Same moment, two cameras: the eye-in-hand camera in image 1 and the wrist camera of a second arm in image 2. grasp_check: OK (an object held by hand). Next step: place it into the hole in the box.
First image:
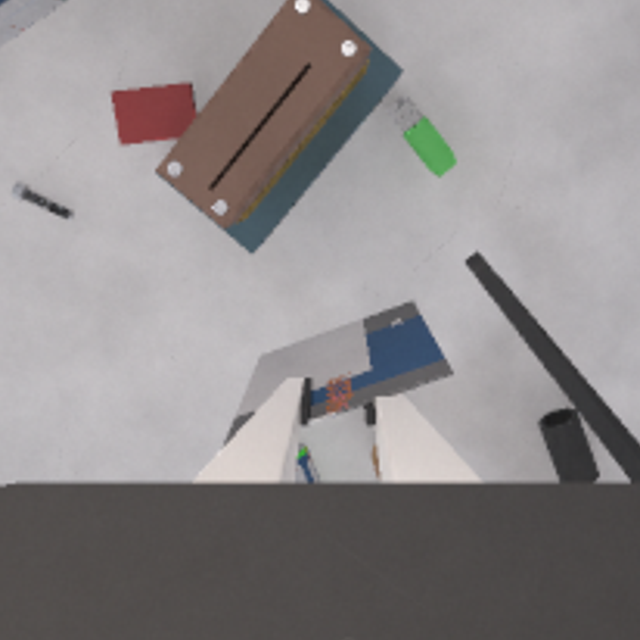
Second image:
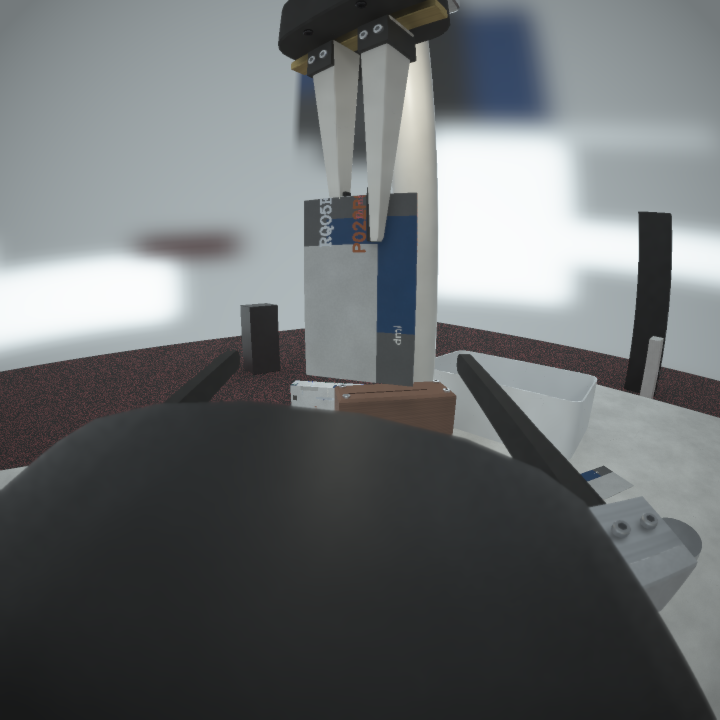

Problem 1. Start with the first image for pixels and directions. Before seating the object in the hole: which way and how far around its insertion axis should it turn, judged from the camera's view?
counterclockwise 29°
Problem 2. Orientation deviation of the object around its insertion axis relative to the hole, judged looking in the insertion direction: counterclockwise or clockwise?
clockwise
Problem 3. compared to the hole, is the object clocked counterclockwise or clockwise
clockwise
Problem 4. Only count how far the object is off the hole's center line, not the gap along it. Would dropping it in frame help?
No
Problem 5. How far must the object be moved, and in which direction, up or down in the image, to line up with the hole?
65.0 mm up
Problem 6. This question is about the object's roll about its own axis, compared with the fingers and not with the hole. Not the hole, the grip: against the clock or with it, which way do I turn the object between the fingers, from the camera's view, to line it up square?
with
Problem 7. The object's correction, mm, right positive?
-27.0 mm
